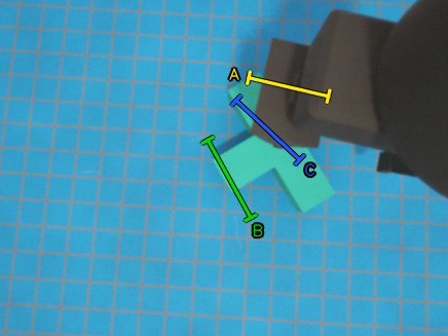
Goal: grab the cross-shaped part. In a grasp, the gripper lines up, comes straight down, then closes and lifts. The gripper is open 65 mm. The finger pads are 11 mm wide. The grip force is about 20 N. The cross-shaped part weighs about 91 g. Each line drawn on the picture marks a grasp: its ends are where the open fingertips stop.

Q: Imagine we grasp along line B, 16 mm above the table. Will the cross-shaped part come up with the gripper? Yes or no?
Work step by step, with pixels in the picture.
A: Open fingertips: (207, 140) and (250, 217)
Way in: clear.
The fingers overlap it by 6 mm from their tips.
Width at the pads: 27 mm
Once gripped, the pads press on it head-on.
Weight: about 91 g
Center of mass: (278, 143), 46 mm horizontally from the middle of where it's gripped
The pads can hold that.
Answer: Yes
